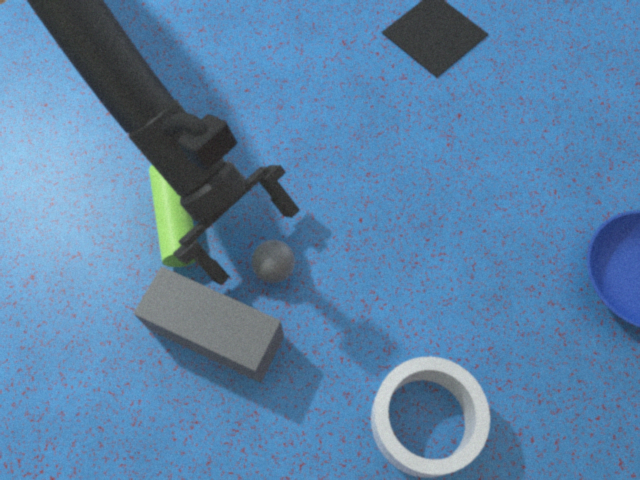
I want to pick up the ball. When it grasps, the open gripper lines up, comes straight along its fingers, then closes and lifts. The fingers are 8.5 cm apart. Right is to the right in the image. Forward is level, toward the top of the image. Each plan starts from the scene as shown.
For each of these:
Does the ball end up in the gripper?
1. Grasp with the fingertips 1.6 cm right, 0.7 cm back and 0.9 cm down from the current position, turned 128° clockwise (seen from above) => Yes.
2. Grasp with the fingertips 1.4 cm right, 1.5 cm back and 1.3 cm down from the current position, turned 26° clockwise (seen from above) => Yes.
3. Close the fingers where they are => No.
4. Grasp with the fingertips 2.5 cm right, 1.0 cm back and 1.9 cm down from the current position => Yes.
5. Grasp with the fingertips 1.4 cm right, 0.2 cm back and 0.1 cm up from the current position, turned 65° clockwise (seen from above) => No.
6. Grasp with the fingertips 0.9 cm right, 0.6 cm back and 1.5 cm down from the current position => Yes.
